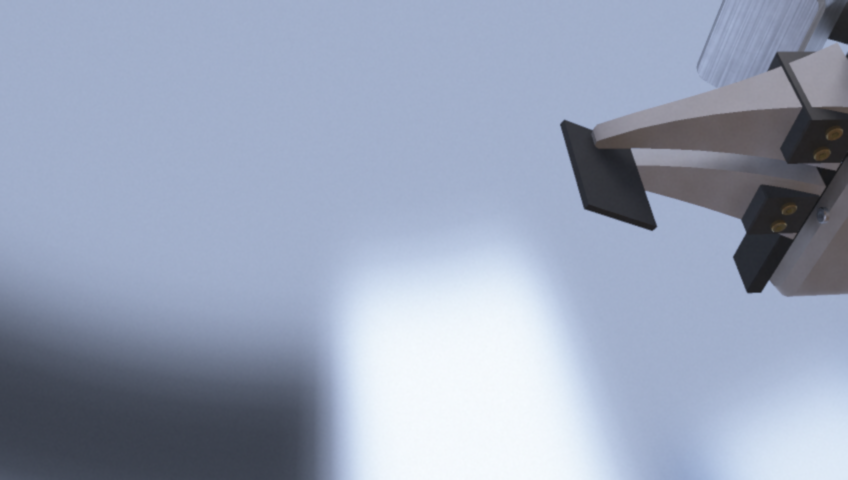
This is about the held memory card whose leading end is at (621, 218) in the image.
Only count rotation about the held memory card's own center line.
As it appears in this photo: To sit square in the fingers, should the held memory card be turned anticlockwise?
yes
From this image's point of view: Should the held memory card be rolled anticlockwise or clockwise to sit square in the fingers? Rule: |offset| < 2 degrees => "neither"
anticlockwise
